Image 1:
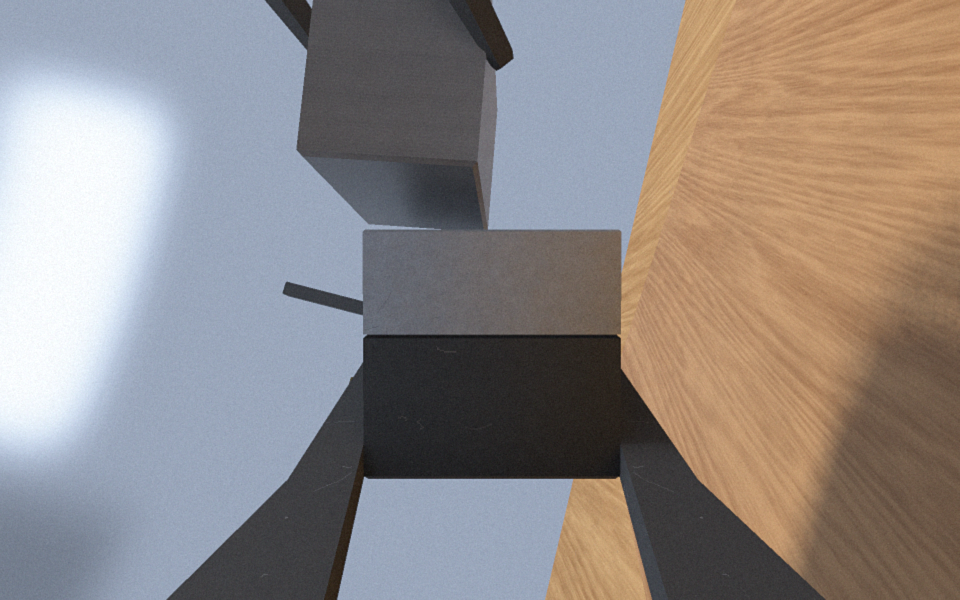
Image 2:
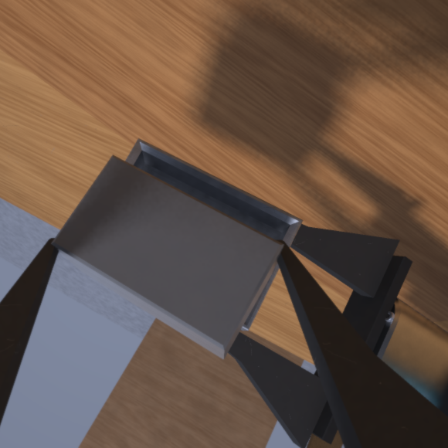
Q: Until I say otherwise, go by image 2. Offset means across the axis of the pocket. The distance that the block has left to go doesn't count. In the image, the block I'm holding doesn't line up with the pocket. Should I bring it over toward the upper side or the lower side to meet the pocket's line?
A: upper

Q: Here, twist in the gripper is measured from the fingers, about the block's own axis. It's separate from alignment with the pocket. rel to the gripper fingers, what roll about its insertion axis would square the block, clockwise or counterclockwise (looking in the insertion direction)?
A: counterclockwise

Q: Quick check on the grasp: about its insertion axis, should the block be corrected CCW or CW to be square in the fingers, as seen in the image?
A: CCW

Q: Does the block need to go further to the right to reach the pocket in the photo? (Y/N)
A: Y

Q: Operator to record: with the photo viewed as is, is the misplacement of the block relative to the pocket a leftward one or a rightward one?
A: Leftward

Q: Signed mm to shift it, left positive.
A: -6.1 mm

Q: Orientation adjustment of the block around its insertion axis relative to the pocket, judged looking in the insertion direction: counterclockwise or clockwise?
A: counterclockwise

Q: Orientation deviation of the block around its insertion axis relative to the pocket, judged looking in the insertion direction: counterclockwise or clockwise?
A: clockwise

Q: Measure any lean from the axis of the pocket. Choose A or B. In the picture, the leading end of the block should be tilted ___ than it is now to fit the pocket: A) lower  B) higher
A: B

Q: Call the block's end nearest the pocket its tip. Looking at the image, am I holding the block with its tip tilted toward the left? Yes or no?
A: No

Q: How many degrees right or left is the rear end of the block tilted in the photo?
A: 4° left.

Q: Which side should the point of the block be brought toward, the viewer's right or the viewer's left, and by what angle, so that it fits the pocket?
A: The viewer's left, 4°
